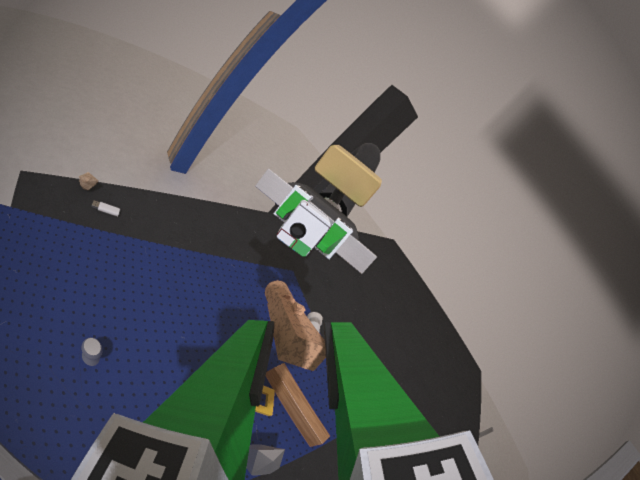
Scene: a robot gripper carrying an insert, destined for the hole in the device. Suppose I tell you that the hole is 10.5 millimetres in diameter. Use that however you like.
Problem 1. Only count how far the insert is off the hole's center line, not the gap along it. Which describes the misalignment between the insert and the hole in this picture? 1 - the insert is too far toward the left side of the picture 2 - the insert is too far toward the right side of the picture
1

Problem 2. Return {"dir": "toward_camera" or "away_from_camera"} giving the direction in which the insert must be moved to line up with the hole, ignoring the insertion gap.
{"dir": "toward_camera"}

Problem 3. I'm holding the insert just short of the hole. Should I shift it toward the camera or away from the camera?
I should shift it toward the camera.

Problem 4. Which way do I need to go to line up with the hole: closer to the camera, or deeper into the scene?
Closer to the camera.

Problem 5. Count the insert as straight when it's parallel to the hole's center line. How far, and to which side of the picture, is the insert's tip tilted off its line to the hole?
20° to the left

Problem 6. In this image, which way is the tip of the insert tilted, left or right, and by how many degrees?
Left, 20 degrees
